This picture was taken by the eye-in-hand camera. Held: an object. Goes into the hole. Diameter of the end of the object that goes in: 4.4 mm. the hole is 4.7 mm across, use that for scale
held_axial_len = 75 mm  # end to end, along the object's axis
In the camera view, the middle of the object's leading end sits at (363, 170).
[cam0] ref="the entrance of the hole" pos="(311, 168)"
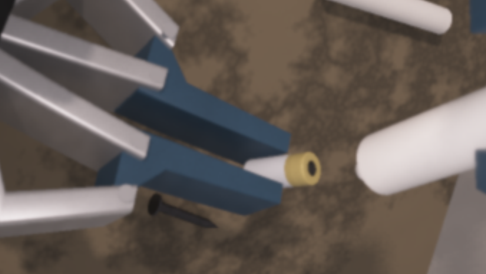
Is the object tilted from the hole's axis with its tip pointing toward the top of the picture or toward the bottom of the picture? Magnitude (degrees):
Down, 9°

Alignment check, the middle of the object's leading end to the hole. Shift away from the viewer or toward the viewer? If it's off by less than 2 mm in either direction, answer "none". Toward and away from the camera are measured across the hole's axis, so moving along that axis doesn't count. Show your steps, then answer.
Tip at (363, 170), hole at (311, 168)
Gap along the axis ≈ 47.2 mm
Pushed straight in, it lands at (203, 188)
Its miss has a component of 109.2 px toward the viewer
Scale that way ≈ 2.21 px/mm
Offset = 109.2 / 2.21 = 49.4 mm
Answer: Away

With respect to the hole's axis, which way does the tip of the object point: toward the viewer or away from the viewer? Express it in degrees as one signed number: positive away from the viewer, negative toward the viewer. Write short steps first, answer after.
If it were straight, the object would be seen about 60° from end-on
It's seen about 41° from end-on
Its back end leans 60 - 41 = 19° toward the viewer, so its tip points away from the viewer
Answer: 19

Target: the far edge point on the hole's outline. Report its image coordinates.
(316, 167)

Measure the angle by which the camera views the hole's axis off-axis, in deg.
55°

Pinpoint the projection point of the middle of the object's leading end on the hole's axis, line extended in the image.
(451, 151)
